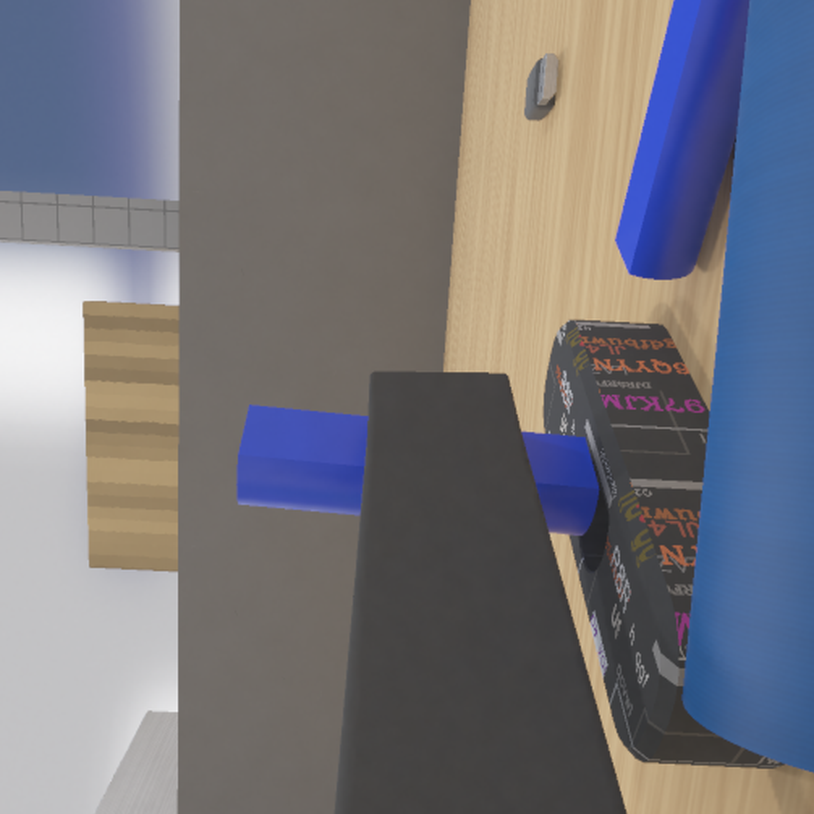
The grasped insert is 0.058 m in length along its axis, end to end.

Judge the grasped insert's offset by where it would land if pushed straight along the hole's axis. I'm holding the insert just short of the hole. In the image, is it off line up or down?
up

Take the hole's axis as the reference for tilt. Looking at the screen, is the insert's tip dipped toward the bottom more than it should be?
Yes

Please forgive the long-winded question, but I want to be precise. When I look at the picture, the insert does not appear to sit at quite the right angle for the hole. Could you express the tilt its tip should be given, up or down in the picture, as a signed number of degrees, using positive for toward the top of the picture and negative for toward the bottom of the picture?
+2°

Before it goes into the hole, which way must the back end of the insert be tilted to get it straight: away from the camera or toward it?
The back end must be tilted 2° away from the camera.

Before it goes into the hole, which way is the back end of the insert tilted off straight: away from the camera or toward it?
The back end is tilted 2° toward the camera.
